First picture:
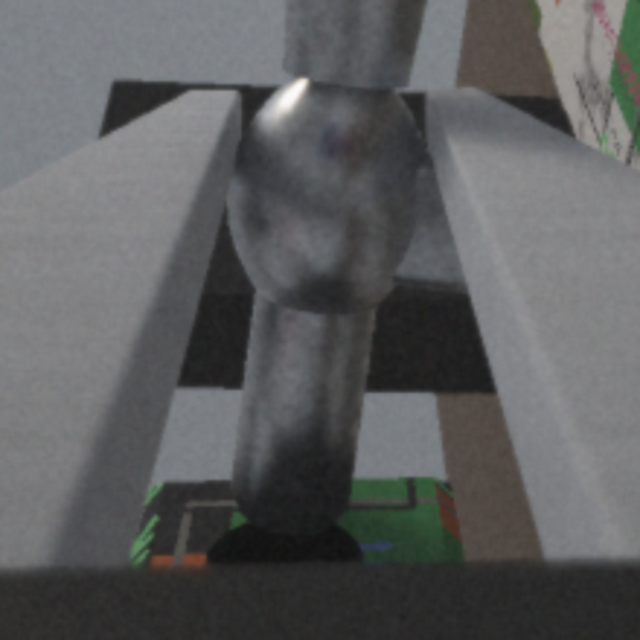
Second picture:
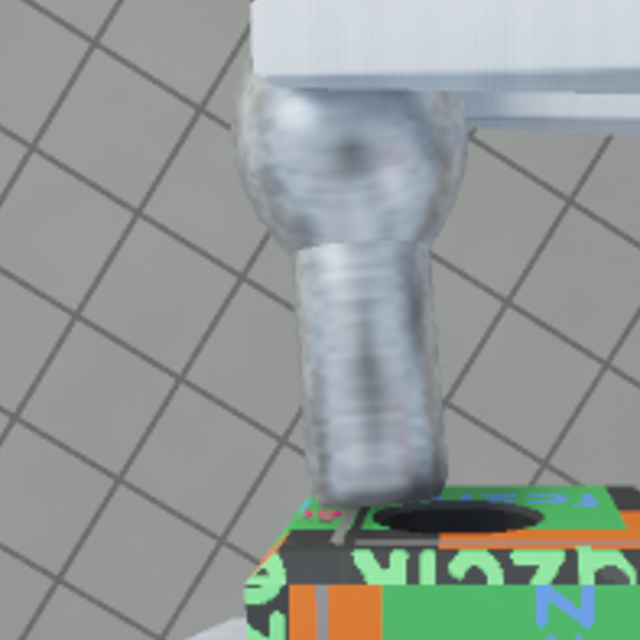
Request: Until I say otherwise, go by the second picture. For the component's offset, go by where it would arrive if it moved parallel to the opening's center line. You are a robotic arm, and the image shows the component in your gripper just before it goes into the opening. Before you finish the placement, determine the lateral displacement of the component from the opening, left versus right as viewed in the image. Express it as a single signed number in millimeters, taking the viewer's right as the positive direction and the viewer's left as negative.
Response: -6.7 mm
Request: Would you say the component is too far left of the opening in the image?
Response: Yes
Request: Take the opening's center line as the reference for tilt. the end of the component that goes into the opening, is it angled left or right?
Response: right
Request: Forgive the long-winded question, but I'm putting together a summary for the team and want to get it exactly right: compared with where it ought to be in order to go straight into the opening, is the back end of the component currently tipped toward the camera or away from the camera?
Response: Away
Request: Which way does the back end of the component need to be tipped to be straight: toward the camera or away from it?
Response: The back end needs to be tipped toward the camera.
